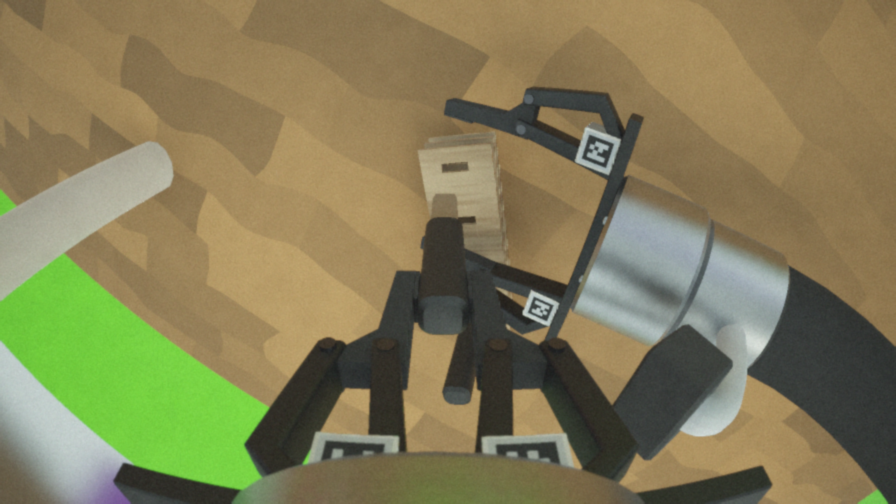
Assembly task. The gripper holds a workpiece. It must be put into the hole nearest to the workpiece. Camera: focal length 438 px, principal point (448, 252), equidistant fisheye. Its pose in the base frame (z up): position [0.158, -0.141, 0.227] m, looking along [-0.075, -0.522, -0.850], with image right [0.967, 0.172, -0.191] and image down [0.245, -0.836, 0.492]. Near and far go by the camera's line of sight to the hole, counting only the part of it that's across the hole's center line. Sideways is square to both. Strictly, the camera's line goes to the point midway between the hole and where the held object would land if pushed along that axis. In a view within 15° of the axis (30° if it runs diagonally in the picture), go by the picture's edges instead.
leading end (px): (445, 194)
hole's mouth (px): (454, 167)
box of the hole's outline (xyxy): [440, 161, 469, 173]
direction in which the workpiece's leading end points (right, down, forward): [0.00, -0.47, 0.88]
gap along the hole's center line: 32.2 mm
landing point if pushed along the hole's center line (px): (456, 173)

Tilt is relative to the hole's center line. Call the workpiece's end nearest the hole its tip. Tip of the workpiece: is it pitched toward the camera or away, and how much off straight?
Away, 6.6°

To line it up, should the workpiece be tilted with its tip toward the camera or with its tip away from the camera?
Tilt it 6.6° with its tip toward the camera.

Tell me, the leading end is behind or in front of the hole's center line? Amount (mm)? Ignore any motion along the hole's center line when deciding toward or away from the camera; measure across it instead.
2.7 mm behind

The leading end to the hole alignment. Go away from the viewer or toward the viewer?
toward

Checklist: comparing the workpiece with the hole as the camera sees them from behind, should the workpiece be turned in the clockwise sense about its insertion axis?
No

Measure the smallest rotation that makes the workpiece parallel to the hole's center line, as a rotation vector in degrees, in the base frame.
[4, -10, 0]

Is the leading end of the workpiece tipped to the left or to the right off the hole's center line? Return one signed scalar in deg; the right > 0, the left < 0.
-9.0

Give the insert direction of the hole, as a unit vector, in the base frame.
[0.00, 0.00, -1.00]

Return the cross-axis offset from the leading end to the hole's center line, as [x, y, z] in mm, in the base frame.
[-1.3, 3.2, 0.0]
